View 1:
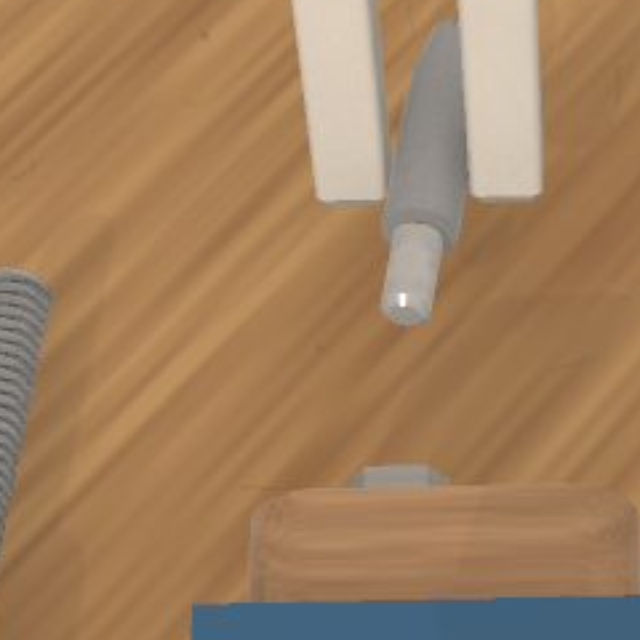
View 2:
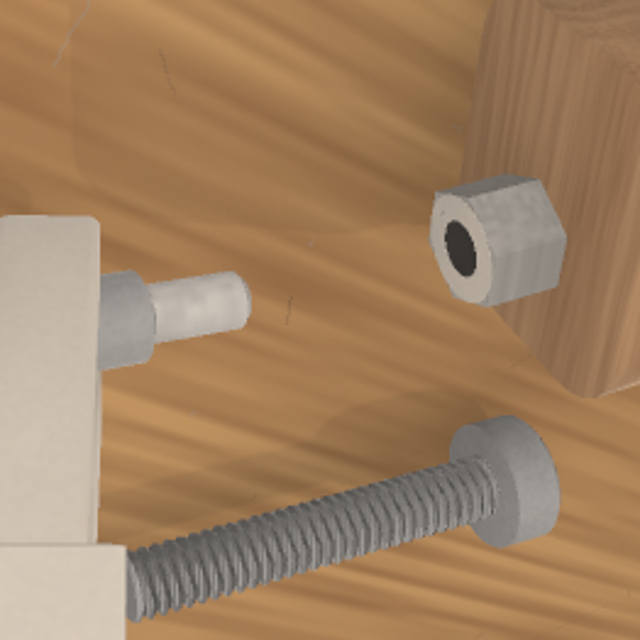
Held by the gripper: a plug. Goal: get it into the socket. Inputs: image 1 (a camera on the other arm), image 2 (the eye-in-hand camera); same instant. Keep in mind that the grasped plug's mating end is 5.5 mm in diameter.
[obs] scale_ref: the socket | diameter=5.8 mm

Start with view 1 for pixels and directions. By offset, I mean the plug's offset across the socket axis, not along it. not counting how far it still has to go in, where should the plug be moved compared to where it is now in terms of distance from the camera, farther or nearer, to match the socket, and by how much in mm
nearer, 1.9 mm
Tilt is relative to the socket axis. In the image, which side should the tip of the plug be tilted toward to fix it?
Right
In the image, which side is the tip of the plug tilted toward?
Left
